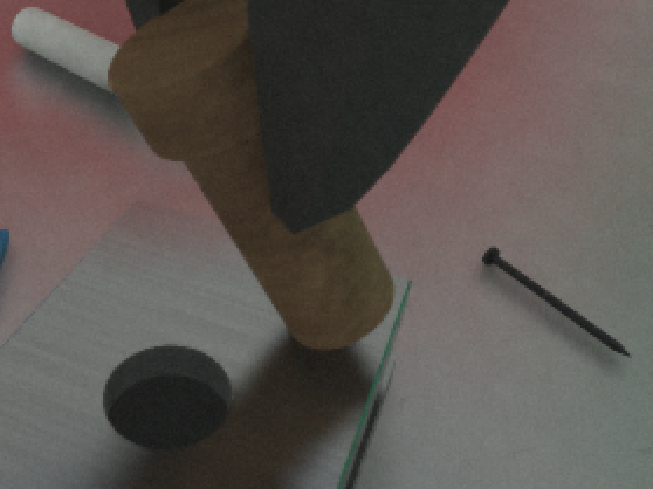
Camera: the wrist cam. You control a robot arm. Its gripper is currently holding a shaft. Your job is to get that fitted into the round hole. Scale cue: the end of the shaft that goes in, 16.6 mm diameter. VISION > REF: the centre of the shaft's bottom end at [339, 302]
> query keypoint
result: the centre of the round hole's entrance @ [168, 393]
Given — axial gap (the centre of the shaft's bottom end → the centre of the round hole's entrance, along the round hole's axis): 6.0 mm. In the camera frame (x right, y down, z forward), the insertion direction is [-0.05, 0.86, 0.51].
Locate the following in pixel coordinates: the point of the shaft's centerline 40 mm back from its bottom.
[214, 81]
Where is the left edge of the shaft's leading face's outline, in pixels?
[286, 316]
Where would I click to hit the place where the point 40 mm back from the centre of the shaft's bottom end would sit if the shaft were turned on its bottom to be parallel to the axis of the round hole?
[375, 50]
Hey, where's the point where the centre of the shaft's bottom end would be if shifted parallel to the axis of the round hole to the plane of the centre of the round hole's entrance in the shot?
[335, 332]
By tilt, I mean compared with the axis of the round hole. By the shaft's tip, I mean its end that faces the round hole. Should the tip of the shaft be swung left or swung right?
It should be swung left.
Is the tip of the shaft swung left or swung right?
It's swung right.
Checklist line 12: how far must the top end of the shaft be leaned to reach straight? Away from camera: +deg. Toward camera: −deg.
3°
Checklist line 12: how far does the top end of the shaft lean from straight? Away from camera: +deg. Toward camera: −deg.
-3°
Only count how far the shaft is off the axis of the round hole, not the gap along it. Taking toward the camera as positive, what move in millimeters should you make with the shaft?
14 mm
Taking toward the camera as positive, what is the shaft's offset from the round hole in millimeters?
-14 mm
